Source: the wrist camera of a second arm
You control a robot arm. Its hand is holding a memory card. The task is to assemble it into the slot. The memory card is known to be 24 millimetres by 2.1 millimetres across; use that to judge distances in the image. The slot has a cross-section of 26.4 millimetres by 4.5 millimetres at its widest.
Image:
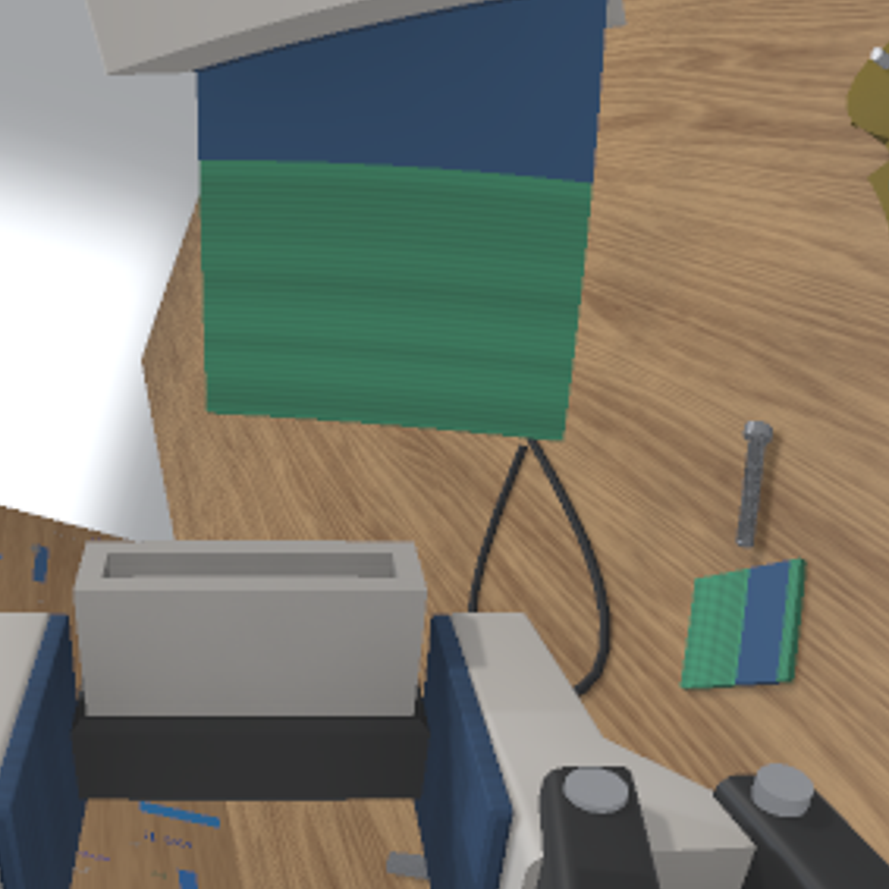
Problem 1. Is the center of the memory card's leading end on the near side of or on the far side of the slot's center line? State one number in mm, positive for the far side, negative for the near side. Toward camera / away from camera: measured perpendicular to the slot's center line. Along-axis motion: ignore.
-16.2
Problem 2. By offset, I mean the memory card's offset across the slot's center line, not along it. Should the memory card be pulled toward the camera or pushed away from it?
pushed
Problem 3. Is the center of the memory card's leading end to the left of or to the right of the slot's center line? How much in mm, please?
Right, 10.0 mm
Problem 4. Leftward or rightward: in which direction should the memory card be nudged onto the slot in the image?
Leftward
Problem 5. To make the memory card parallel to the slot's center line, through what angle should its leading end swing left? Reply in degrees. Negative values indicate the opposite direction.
1
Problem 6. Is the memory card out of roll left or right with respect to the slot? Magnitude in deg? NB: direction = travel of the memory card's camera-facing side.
Left, 11°
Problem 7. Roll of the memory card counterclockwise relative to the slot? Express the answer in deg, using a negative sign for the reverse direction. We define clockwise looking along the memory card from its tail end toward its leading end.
-11
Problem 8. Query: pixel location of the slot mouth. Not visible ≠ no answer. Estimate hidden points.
(250, 564)
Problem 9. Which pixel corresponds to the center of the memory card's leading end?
(384, 420)
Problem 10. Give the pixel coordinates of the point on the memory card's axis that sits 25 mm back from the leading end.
(398, 44)
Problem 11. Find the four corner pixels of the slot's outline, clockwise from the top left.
(107, 553), (392, 553), (398, 577), (102, 577)
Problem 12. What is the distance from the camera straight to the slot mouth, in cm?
9.6 cm
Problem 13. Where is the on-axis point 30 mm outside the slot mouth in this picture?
(251, 233)
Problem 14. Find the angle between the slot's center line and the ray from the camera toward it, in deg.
60°
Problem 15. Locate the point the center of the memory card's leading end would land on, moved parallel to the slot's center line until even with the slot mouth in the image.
(366, 672)
